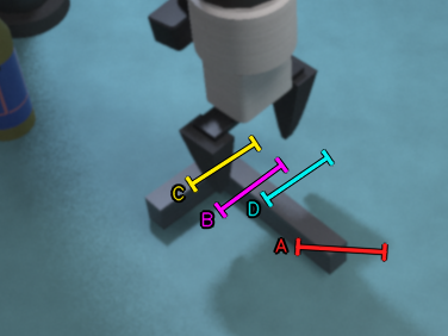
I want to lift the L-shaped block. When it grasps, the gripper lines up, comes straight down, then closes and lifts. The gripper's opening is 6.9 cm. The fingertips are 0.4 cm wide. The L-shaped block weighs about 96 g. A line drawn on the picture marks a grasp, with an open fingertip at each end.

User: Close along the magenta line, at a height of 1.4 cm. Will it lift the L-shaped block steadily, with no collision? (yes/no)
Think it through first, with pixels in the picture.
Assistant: Open fingertips: (220, 210) and (281, 165)
Way in: clear.
The fingers overlap it by 1.3 cm from their tips.
Width at the pads: 1.8 cm
Once gripped, the pads press on it head-on.
Weight: about 96 g
Center of mass: (246, 202), 1.5 cm horizontally from the middle of where it's gripped
The pads can hold that.
Answer: yes
